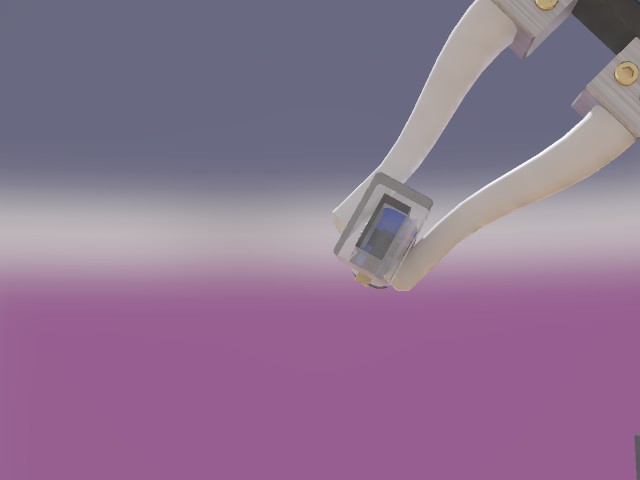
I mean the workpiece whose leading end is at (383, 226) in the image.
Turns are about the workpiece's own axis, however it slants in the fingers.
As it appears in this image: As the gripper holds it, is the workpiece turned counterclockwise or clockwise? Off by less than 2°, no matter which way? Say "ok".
counterclockwise

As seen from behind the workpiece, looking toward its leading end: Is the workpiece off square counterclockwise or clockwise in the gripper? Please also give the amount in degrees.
16° clockwise
